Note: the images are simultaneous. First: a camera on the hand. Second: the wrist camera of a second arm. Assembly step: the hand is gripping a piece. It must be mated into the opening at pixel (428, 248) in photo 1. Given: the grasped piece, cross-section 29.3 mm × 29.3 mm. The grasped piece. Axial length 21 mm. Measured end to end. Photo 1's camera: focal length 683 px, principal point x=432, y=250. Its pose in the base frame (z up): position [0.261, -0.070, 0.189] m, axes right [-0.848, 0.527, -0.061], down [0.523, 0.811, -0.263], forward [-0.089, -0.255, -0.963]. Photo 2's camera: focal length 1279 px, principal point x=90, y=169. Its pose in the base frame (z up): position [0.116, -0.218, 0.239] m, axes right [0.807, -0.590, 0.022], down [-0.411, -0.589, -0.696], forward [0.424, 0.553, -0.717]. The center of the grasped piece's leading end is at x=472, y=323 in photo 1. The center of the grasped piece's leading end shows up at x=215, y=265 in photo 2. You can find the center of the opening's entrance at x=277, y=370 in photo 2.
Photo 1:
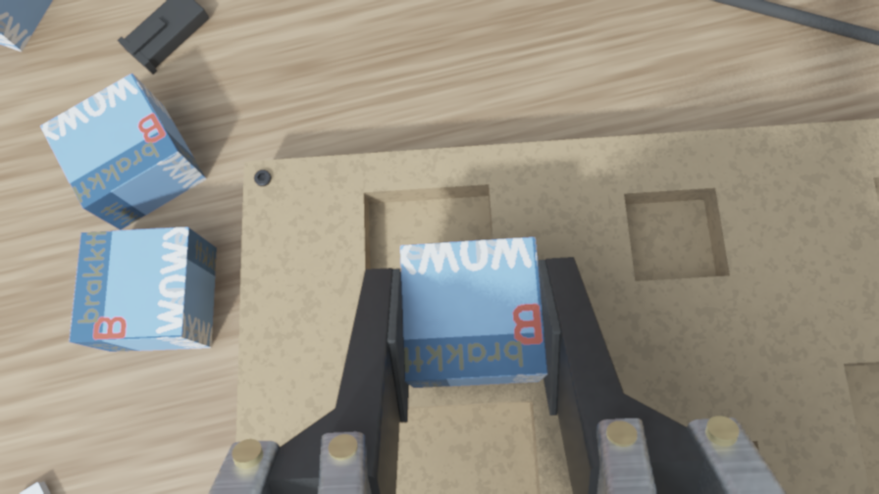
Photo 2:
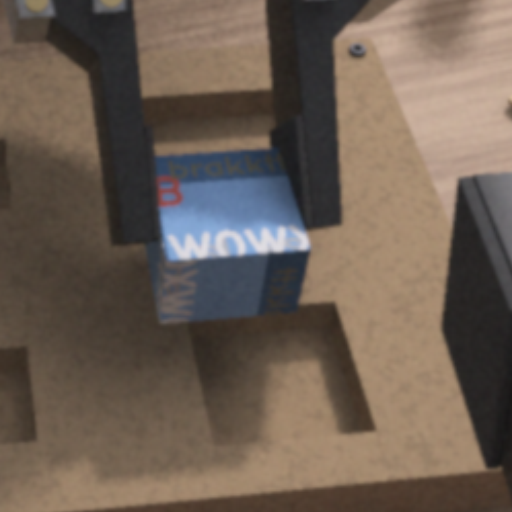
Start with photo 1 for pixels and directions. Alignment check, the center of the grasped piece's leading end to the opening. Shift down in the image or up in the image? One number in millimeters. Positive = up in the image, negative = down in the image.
21.5

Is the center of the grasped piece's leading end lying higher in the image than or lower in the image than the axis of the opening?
Lower

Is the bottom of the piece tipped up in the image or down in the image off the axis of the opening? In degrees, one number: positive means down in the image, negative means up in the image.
0

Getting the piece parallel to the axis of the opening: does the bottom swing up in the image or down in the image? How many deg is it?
0 degrees
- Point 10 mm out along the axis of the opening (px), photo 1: x=426, y=238
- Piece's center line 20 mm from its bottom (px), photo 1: x=471, y=308
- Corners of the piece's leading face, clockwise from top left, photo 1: x=409, y=267, x=528, y=260, x=538, y=381, x=413, y=388
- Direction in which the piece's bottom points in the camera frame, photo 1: [0.06, 0.26, 0.96]
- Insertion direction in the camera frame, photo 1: [0.06, 0.26, 0.96]
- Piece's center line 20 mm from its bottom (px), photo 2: x=224, y=203
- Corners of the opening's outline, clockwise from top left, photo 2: x=184, y=313, x=335, y=301, x=377, y=431, x=213, y=446
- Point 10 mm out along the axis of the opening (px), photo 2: x=283, y=342
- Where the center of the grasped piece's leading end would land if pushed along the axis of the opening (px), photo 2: x=211, y=293
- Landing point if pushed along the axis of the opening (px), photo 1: x=472, y=329

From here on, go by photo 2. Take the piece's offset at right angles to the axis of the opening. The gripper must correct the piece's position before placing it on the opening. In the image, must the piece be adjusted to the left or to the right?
To the right

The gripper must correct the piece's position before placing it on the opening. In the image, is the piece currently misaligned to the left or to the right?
To the left
